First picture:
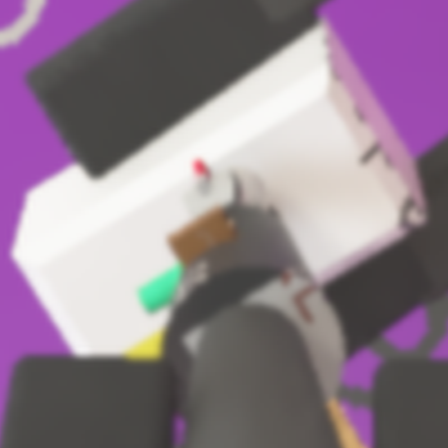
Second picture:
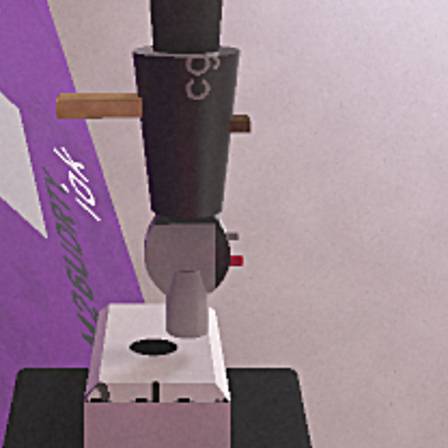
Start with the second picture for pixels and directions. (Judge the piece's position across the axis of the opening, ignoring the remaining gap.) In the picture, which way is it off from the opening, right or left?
right

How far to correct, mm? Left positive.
4 mm

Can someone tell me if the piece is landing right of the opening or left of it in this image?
It's landing right of it.

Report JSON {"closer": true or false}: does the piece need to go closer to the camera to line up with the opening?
{"closer": false}

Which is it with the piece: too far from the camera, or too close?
Too close to the camera, 1 mm.

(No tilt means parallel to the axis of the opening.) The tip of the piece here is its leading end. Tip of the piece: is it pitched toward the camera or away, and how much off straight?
Away, 2°

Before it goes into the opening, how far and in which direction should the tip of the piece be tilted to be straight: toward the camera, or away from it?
2° toward the camera
